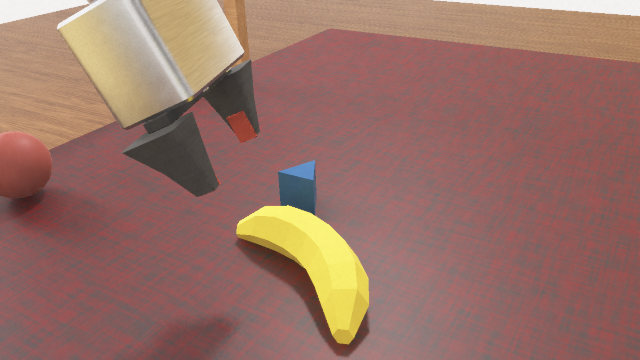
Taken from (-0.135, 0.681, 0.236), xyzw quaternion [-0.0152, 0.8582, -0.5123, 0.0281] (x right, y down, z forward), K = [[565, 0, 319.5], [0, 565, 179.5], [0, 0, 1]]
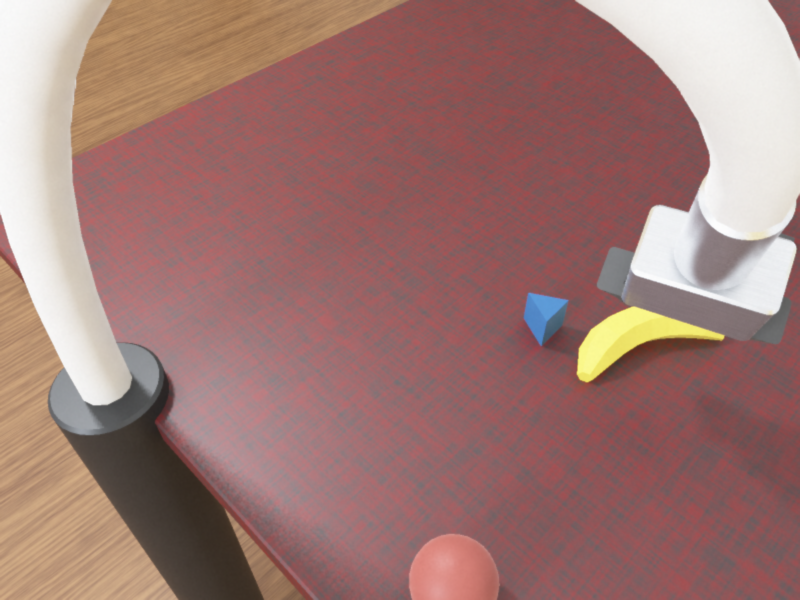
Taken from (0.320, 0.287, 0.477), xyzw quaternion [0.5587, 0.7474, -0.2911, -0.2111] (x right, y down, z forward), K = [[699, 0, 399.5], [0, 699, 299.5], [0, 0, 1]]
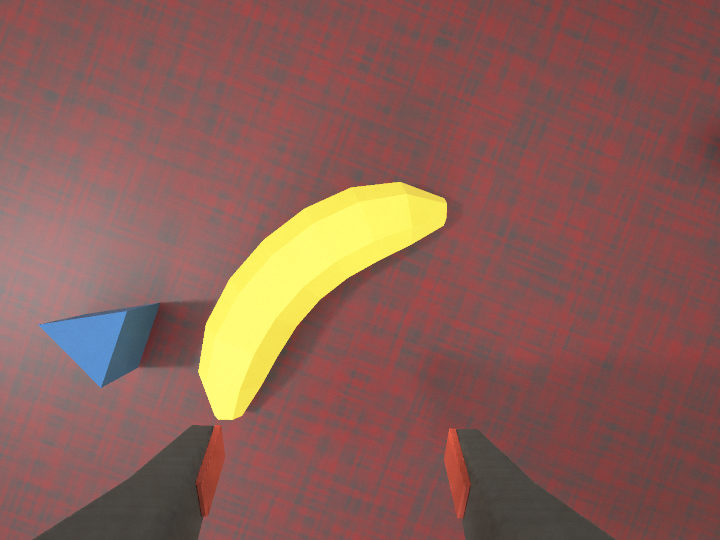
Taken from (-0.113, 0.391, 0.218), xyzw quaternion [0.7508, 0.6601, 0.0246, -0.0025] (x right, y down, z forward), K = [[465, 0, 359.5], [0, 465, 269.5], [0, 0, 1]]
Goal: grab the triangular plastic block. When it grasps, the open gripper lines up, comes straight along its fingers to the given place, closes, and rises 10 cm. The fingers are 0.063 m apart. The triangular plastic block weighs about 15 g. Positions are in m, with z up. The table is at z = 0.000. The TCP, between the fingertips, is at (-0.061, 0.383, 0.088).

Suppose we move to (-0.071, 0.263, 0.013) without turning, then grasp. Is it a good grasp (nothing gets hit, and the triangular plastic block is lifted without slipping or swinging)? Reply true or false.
false

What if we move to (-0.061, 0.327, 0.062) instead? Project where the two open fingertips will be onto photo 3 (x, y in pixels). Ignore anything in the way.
(74, 434) and (266, 436)

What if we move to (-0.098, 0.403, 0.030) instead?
(296, 287) and (451, 291)

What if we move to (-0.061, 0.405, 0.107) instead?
(294, 458) and (550, 461)

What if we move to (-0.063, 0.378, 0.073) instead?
(218, 418) and (419, 421)

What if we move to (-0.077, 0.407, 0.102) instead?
(295, 387) and (542, 391)

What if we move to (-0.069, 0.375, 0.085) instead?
(192, 414) and (411, 417)

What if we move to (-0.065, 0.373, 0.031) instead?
(232, 379) and (388, 382)
